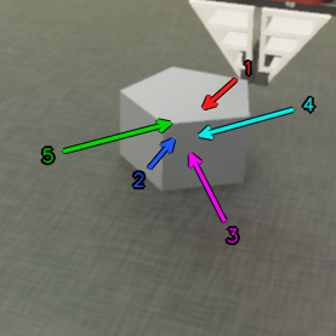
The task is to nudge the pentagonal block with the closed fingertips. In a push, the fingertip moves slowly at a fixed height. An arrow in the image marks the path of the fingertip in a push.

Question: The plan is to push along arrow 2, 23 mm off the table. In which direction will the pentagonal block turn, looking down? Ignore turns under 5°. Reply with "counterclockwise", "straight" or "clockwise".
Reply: straight
